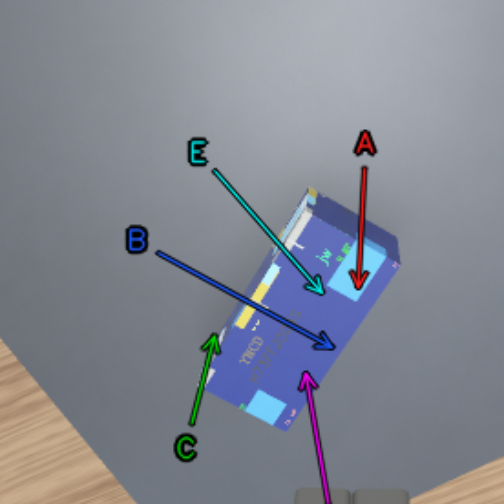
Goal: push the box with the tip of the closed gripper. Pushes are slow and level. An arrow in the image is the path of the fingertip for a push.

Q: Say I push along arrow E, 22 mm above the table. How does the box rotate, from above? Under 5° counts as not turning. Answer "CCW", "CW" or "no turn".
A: CW
